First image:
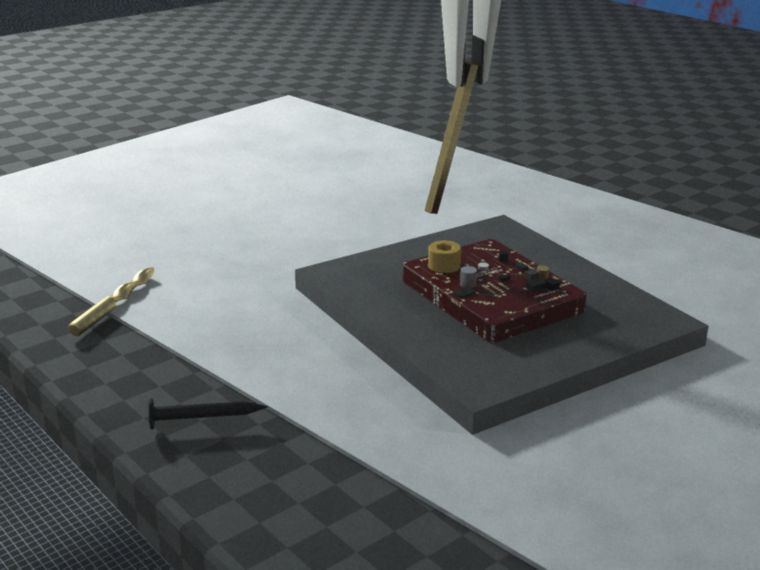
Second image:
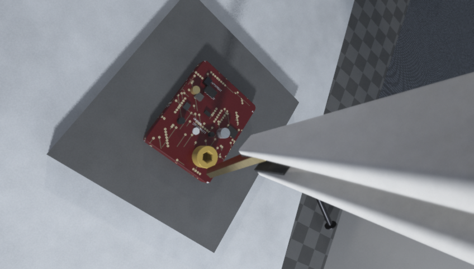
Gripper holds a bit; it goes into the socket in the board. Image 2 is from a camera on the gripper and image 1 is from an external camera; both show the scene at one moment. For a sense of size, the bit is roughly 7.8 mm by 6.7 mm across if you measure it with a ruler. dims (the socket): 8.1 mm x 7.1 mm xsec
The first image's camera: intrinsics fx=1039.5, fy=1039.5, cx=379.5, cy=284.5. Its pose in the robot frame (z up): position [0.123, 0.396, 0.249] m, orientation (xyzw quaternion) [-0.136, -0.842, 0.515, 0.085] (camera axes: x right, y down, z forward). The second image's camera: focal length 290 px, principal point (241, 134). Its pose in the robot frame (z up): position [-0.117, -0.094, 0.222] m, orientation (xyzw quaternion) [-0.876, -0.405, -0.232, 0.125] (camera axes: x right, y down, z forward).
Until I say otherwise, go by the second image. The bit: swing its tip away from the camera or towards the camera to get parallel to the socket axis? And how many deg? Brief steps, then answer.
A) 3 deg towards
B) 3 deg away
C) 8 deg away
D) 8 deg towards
Tip at (211, 172)
50 mm back along its center line: (242, 161)
If it were straight, that would be at (252, 180)
The difference has a component of 11.6 px towards the camera
At about 1.68 px/mm, that's 11.6 / 1.68 = 6.9 mm
Its back end leans asin(6.9 / 50) = 8° that way, so its tip points away from the camera
Final answer: D
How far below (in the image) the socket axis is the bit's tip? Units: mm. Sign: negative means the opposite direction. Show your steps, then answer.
Tip at (211, 172), socket at (207, 157)
Gap along the axis ≈ 15.7 mm
Pushed straight in, it lands at (202, 170)
Its miss has a component of 14.1 px down in the image
Scale that way ≈ 1.43 px/mm
Offset = 14.1 / 1.43 = 9.9 mm
Final answer: +9.9
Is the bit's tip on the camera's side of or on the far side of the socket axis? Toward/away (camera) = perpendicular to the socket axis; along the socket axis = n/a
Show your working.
The second image: tip at (211, 172), socket at (207, 157)
The first image: tip at (431, 211), socket at (444, 246)
Let g be the gap along the axis, d the offset away from the second image's camera, and s the offset downward in the second image
s ≈ 9.9 mm
In the second image it looks 3.2 mm out along the axis: 0.41 g + 0.91 d - 0.05 s = 3.2
In the first image it looks 17.3 mm out along the axis: 0.91 g - 0.37 d + 0.2 s = 17.3
Solving: g = 15.6 mm, d = -3.0 mm
Final answer: camera's side
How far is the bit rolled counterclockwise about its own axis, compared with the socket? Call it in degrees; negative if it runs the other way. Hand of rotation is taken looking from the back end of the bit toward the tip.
-9
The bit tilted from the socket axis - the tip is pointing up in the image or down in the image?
down
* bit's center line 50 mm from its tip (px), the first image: (457, 115)
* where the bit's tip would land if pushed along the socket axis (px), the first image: (430, 240)
